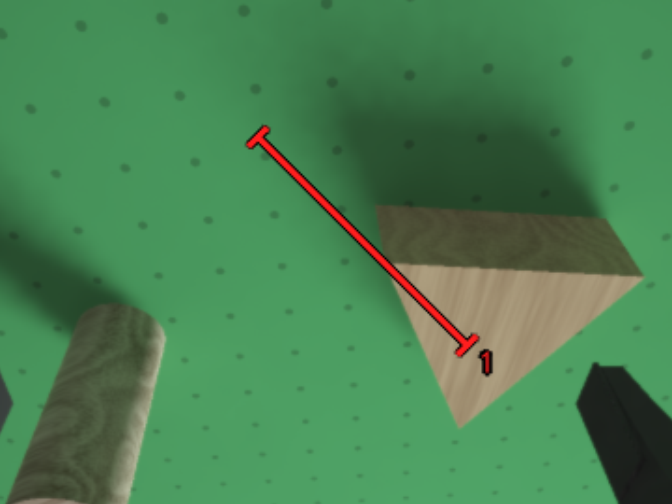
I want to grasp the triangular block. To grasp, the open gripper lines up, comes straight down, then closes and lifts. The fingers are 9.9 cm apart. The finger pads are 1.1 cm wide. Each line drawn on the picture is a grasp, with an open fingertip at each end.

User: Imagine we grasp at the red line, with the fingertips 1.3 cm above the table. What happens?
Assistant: A finger hits the triangular block on the way in.
